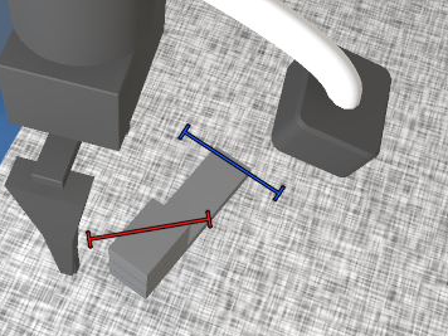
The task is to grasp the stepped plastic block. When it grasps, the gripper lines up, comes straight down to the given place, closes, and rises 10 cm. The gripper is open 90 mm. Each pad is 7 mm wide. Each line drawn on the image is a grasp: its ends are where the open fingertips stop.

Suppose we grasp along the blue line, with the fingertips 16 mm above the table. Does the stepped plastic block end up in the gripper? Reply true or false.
false
